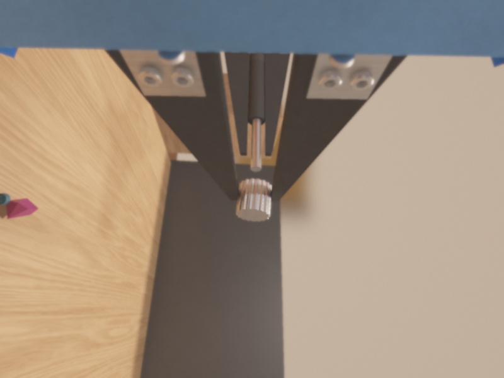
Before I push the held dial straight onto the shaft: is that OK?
Not yet. Tilt the held dial's back end 4° right, pivoting on its leading end. Then push it straight on.
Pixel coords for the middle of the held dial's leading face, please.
(255, 186)
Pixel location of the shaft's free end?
(255, 169)
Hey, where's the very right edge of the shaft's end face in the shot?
(261, 169)
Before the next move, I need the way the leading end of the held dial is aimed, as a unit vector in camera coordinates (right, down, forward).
[0.08, -0.89, 0.45]
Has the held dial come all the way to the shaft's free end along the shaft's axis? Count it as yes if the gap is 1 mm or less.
no
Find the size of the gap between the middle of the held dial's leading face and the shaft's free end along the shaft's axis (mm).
12.7
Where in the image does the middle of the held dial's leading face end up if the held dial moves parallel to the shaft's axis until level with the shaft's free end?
(255, 168)
